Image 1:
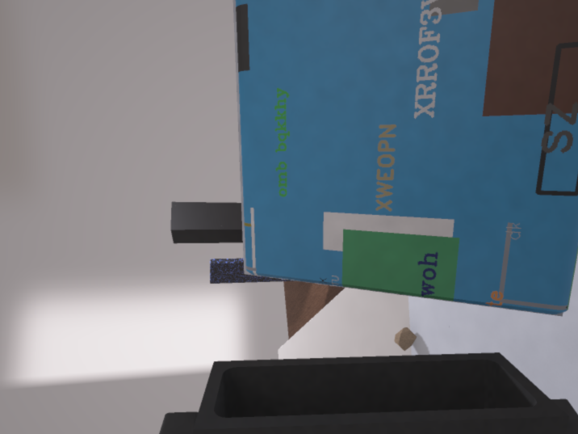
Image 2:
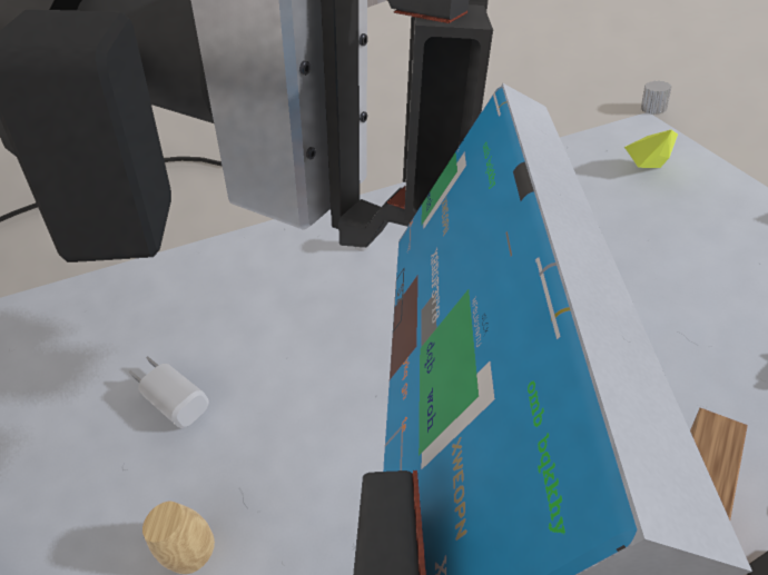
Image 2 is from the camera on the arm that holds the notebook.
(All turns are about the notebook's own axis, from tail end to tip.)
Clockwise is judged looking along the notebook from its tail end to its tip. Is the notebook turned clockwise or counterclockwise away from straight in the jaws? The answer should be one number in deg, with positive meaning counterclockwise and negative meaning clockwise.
-26
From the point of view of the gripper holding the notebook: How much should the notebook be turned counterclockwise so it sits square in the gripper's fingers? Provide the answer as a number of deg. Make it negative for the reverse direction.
26
